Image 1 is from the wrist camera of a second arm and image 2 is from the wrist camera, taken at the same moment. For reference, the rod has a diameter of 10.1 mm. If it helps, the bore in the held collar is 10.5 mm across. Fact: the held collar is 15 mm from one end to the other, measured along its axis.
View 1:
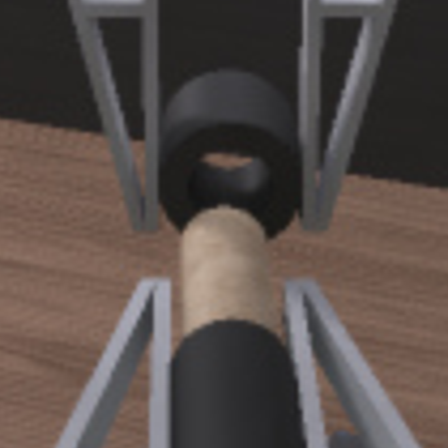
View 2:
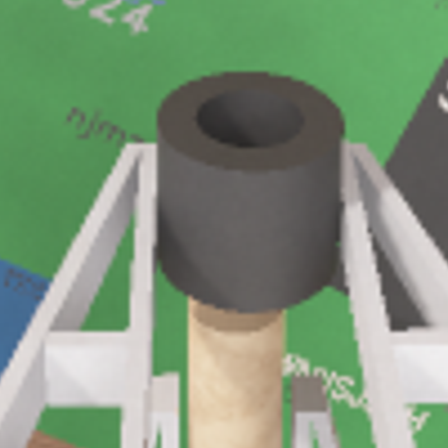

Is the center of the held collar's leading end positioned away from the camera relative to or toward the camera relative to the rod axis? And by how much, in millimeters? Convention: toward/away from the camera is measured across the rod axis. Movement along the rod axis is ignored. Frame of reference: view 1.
3 mm toward
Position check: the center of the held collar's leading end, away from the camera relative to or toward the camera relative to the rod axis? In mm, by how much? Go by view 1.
3 mm toward
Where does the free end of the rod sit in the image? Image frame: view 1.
[223, 245]
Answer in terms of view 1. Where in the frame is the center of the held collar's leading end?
[230, 187]
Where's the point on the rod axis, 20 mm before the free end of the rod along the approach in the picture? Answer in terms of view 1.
[219, 168]
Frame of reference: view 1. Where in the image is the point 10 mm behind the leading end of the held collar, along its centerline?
[229, 150]
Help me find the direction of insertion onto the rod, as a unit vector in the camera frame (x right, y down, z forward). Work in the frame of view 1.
[0.00, 0.27, -0.96]
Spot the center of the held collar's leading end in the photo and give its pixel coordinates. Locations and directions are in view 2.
[247, 254]
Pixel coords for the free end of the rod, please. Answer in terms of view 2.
[235, 301]
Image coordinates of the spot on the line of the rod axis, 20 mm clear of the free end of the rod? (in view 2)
[235, 130]
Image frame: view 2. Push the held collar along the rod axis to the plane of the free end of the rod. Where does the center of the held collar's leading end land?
[247, 322]
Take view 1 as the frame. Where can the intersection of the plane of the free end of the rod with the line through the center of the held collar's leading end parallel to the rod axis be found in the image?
[233, 220]
